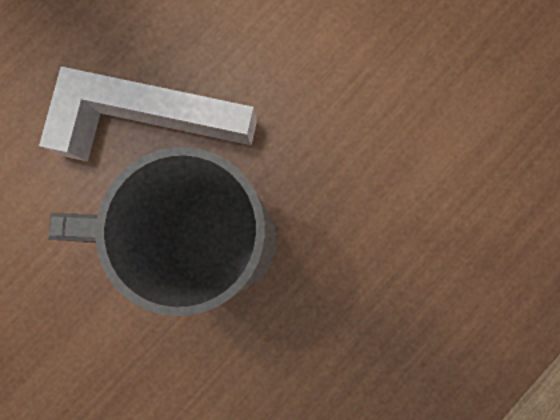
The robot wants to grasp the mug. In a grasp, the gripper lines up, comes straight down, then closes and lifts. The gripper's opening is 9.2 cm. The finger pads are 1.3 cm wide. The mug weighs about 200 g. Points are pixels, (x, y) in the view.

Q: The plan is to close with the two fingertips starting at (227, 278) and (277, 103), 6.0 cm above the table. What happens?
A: A finger hits the mug on the way in.
